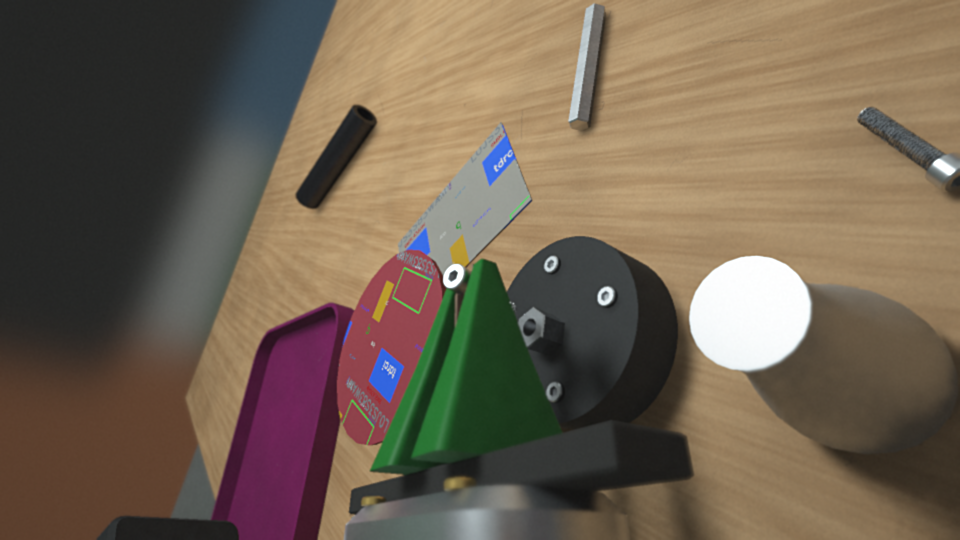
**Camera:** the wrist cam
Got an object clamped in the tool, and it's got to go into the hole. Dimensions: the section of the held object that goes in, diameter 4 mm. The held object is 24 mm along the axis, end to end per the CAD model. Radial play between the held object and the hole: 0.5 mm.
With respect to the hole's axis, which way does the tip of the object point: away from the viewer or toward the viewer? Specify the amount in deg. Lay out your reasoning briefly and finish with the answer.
If it were straight, the object would be seen about 51° from end-on
It's seen about 40° from end-on
Its back end leans 51 - 40 = 11° toward the viewer, so its tip points away from the viewer
Answer: 11° away

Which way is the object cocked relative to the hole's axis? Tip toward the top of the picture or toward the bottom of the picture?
down

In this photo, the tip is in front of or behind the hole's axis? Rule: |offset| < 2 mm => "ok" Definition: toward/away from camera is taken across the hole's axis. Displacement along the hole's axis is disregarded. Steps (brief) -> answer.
Tip at (510, 310), hole at (529, 327)
Gap along the axis ≈ 7.5 mm
Pushed straight in, it lands at (530, 318)
Its miss has a component of 1.6 px away from the viewer
Scale that way ≈ 2.51 px/mm
Offset = 1.6 / 2.51 = 0.6 mm
Answer: ok
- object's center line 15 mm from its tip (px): (475, 289)
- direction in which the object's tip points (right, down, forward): [0.59, 0.39, 0.71]
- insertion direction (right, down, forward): [0.77, 0.31, 0.56]
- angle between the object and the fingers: 90°
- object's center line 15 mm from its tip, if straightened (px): (464, 294)
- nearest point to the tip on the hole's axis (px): (508, 320)
